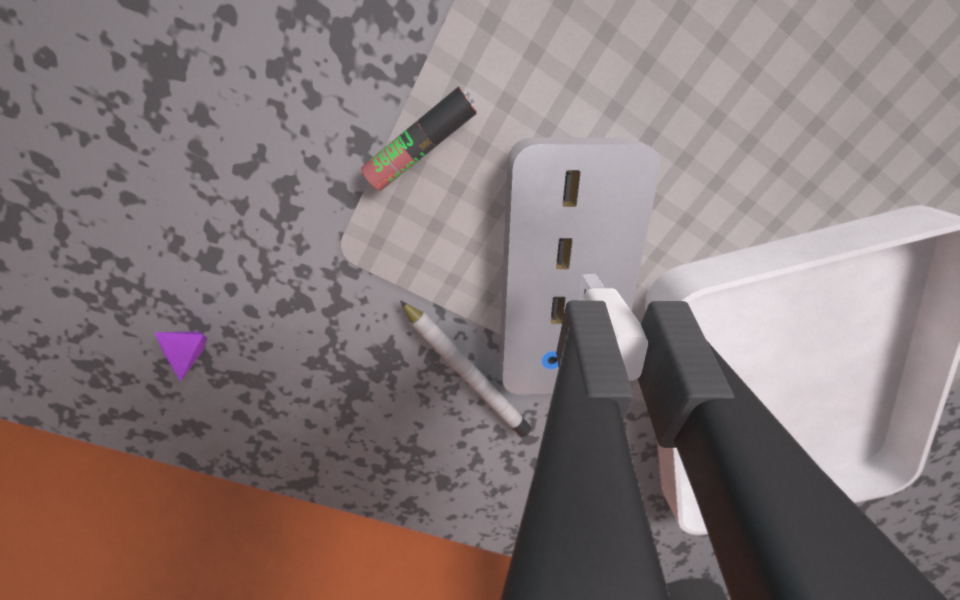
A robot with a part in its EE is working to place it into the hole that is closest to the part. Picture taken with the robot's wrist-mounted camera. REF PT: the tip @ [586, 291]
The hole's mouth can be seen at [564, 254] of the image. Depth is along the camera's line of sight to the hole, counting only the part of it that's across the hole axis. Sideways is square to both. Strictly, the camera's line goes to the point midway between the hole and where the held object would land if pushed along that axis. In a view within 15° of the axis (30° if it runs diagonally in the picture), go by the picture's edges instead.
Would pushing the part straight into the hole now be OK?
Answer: Yes. It's lined up and straight, so push it straight in.
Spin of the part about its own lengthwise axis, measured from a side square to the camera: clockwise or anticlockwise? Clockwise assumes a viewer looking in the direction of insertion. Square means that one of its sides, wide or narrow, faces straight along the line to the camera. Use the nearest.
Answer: clockwise
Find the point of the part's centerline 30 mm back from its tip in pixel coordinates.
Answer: [618, 345]
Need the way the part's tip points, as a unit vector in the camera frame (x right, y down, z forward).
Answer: [-0.06, -0.47, 0.88]
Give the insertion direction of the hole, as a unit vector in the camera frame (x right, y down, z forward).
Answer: [-0.06, -0.47, 0.88]
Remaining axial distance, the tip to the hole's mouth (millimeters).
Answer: 30.8 mm
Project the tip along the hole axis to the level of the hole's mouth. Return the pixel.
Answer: [564, 253]
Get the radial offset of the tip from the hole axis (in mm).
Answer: 0.0 mm
